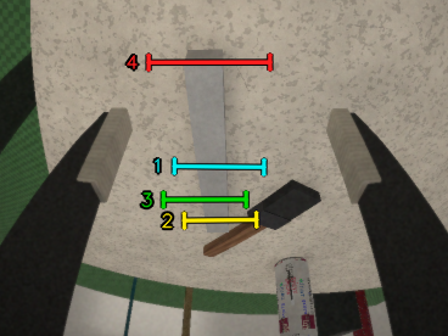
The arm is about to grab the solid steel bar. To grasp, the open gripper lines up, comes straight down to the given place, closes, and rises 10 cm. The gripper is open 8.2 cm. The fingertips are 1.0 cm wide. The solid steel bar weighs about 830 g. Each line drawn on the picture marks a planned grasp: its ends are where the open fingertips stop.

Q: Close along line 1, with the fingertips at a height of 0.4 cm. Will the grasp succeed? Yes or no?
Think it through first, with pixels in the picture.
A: Open fingertips: (174, 166) and (264, 167)
Way in: clear.
The fingers overlap it by 1.6 cm from their tips.
Width at the pads: 2.4 cm
Once gripped, the pads press on it head-on.
Weight: about 830 g
Center of mass: (212, 165), 0.9 cm horizontally from the middle of where it's gripped
The pads can hold that.
Answer: Yes
